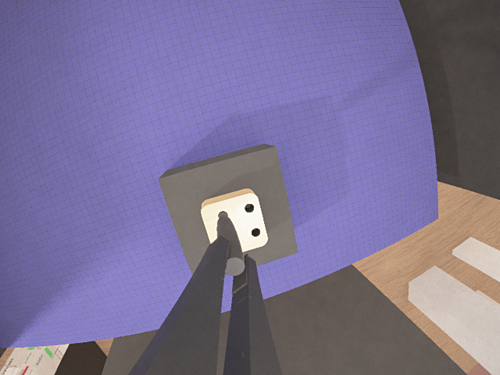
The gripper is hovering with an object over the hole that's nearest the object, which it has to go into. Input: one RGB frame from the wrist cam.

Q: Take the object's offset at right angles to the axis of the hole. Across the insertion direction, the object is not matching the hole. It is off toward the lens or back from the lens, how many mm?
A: Toward the lens, 1.6 mm.
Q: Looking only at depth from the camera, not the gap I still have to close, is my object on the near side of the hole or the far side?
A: It's on the near side.
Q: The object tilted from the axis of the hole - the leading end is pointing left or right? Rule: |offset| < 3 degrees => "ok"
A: ok
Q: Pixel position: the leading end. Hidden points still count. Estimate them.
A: (222, 216)
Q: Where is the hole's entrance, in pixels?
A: (223, 215)
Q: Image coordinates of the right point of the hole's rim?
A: (228, 214)
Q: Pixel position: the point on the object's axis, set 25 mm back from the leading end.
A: (225, 226)
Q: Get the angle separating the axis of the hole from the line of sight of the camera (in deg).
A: 19
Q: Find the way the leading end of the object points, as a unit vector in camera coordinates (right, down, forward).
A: [-0.17, -0.21, 0.96]
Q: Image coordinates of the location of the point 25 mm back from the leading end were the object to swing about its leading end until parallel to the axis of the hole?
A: (225, 226)
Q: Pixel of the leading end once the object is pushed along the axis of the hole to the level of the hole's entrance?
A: (222, 214)
